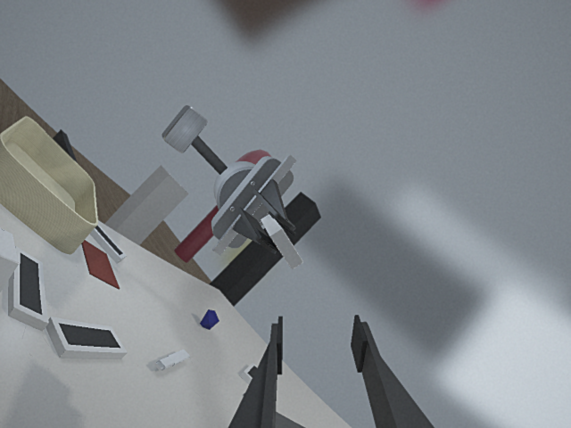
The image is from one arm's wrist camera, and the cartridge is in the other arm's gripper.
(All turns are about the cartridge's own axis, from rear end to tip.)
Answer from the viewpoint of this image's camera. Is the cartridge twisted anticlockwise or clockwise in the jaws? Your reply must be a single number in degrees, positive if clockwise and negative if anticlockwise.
19
